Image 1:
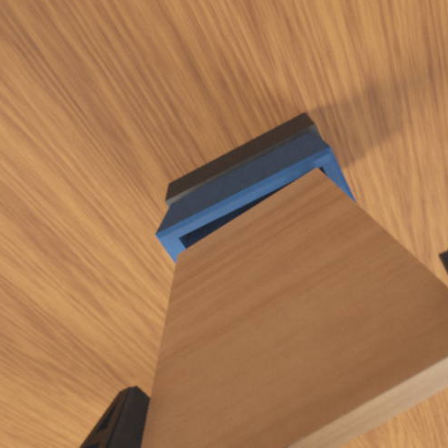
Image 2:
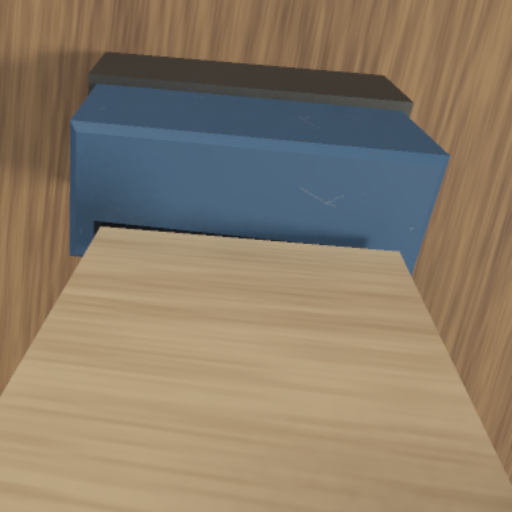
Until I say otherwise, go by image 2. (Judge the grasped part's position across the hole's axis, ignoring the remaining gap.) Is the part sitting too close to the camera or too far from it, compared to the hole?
Too close
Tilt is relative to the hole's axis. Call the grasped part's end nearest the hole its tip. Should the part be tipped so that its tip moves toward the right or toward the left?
Its tip should move toward the left.
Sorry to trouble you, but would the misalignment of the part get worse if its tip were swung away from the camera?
Yes
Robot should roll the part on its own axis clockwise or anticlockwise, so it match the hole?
clockwise
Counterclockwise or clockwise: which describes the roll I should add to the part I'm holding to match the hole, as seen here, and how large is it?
Clockwise, 4°.
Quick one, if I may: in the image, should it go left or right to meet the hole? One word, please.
left
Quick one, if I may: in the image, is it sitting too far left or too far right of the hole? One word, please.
right
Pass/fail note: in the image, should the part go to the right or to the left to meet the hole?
To the left
